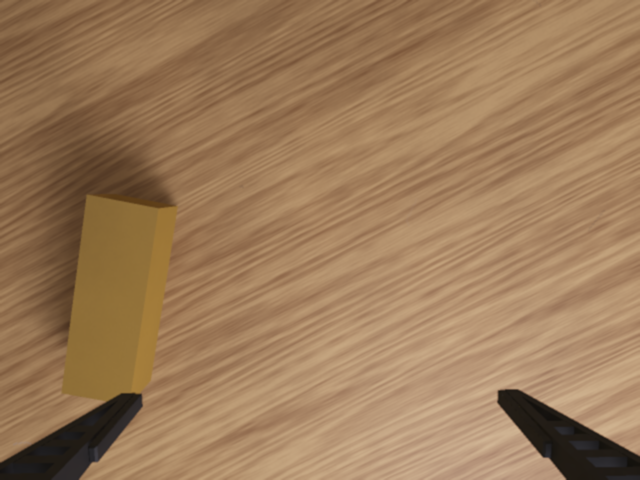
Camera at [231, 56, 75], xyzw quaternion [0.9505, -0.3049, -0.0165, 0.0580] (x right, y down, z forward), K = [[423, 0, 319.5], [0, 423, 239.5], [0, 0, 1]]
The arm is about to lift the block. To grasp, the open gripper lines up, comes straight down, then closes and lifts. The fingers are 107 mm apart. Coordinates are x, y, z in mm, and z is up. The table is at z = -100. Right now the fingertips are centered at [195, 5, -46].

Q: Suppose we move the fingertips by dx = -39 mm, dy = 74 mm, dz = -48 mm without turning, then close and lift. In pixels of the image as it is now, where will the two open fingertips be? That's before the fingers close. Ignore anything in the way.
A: [2, 251] and [267, 249]

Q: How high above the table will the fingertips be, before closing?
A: 6 mm

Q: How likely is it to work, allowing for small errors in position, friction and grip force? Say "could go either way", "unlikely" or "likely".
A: likely
